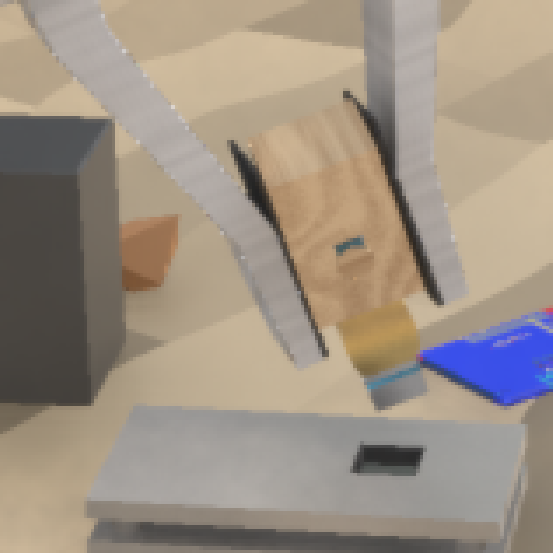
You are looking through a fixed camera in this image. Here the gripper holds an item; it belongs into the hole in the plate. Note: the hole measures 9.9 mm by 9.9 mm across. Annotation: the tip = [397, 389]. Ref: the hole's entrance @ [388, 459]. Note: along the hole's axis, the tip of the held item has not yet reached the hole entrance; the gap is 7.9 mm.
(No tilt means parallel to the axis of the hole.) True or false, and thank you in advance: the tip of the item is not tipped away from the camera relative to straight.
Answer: False
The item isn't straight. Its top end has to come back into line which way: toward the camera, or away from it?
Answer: away
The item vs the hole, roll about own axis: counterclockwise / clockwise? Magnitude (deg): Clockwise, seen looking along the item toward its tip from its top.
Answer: Hard to tell from this view: probably between 6° counterclockwise and 36° counterclockwise. A closer look or another angle would help.
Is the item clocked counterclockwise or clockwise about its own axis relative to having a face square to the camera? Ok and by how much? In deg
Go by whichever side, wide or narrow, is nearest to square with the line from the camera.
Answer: Unclear from this view: probably between 6° clockwise and 24° counterclockwise. A closer look or another angle would help.
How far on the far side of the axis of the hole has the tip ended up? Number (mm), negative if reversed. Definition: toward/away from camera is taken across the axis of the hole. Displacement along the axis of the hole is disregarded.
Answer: 10.1
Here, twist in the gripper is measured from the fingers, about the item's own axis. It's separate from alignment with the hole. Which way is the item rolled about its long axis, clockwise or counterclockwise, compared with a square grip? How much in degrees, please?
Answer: Hard to tell from this view: somewhere between 32° clockwise and 2° clockwise. I'd look again from closer, or from another side.
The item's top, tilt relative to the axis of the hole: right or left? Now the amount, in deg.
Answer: Left, 15°
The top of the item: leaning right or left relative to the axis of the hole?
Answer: Left
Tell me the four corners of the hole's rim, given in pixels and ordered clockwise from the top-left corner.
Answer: [363, 444], [422, 448], [413, 475], [353, 471]
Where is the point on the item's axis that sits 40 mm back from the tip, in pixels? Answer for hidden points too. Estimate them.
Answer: [326, 188]
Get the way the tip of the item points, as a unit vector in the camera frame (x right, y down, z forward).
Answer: [0.29, 0.84, 0.45]
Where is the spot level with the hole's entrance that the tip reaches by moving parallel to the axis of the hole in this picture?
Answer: [398, 432]
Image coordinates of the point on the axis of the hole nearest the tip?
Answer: [387, 416]
